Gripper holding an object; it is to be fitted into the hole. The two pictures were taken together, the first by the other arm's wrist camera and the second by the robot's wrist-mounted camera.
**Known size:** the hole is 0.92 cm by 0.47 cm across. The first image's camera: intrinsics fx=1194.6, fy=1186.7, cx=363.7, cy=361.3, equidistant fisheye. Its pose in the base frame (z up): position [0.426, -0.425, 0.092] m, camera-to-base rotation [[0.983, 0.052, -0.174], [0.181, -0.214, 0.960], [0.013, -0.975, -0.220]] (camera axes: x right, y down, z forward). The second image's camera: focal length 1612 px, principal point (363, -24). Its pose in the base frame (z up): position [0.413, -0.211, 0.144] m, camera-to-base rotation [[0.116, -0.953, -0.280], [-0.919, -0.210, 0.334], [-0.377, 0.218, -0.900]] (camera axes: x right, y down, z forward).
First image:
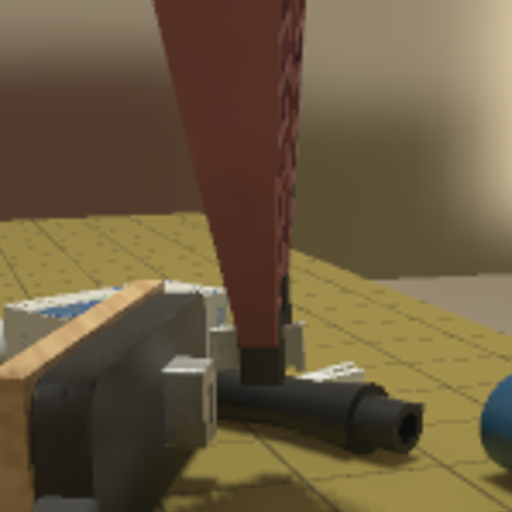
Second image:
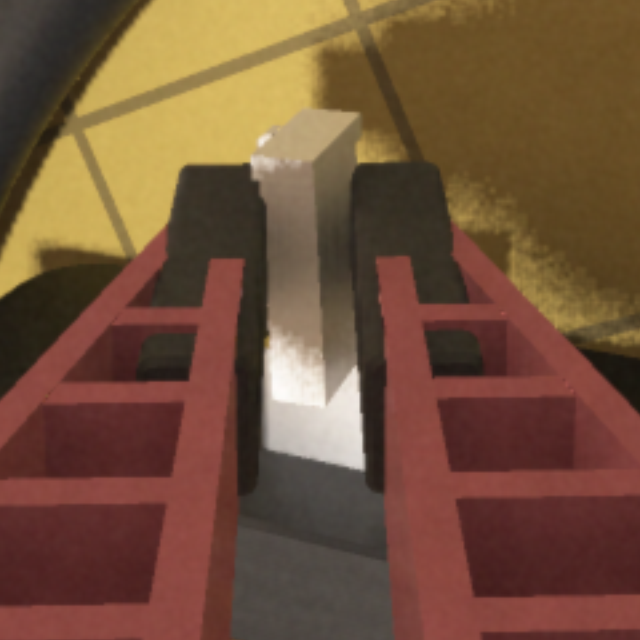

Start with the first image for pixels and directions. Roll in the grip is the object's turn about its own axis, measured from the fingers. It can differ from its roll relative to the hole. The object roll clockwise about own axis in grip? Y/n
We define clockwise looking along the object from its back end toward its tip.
Yes

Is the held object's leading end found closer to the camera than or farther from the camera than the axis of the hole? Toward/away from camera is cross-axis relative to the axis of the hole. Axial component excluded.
Closer

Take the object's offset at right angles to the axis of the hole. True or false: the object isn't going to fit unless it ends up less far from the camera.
False

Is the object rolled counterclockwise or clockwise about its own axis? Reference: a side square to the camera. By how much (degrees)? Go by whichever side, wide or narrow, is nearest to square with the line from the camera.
Can't tell exactly from this view: probably between 3.0° counterclockwise and 44.0° counterclockwise. I'd look again from closer, or from another side.

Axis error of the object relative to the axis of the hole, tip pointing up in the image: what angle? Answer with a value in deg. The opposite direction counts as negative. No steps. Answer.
-3.1

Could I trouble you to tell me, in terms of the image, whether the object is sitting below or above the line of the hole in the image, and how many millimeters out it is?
Above, 13 mm

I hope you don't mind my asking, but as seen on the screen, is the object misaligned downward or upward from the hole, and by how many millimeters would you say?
Upward, 13 mm

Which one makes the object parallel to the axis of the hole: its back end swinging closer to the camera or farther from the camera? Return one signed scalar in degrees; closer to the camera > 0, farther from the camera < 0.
+0.8

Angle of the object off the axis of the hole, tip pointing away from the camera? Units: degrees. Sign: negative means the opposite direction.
-0.8

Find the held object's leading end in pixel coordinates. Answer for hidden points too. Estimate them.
(211, 348)

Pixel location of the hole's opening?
(210, 403)

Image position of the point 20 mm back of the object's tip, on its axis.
(298, 345)

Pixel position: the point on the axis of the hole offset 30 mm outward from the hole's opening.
(340, 406)

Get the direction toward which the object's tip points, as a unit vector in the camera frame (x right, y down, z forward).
[-1.00, 0.03, 0.04]

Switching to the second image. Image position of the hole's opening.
(375, 316)

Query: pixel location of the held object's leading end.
(320, 378)

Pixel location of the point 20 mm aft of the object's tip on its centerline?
(308, 148)

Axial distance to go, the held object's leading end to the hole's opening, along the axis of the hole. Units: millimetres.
0 mm

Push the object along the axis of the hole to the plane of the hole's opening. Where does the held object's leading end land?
(320, 382)

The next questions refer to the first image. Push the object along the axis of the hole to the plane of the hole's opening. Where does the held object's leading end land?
(209, 348)

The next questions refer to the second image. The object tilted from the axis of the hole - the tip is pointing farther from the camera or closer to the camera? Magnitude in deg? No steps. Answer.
Farther, 2.0°
